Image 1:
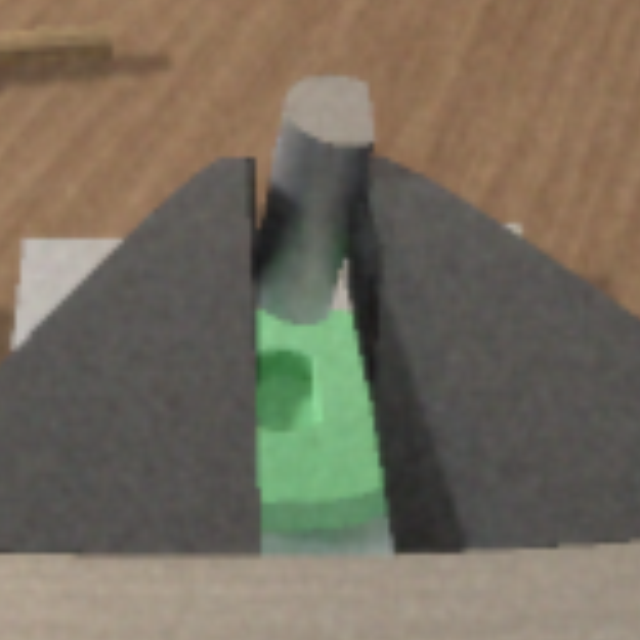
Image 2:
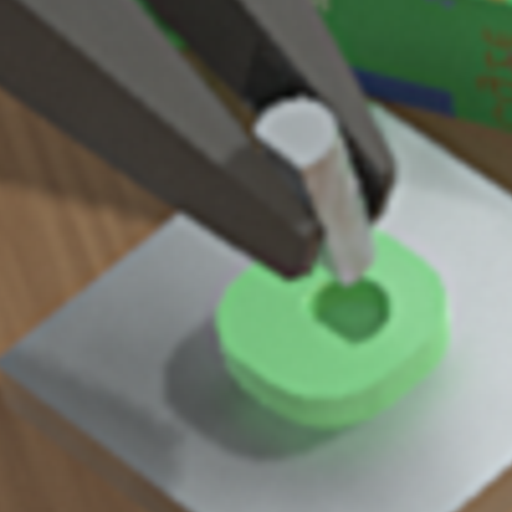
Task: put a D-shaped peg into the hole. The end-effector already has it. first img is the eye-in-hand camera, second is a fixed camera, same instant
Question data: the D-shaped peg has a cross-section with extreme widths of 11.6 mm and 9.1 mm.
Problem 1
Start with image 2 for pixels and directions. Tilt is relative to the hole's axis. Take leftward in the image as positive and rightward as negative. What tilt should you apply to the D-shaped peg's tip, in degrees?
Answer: 6°
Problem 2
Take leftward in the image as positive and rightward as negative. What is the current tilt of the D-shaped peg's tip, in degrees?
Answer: -6°
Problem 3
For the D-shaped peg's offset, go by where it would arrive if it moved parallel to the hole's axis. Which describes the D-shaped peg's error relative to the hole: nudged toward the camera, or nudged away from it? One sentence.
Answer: It's nudged toward the camera.
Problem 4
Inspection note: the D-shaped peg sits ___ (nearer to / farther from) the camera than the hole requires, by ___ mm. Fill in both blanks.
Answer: Nearer to, 3.0 mm
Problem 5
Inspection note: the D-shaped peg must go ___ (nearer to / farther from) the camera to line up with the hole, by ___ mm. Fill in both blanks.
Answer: Farther from, 3.0 mm
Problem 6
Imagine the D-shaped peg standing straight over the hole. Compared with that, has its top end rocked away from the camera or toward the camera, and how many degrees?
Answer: Toward the camera, 5 degrees.
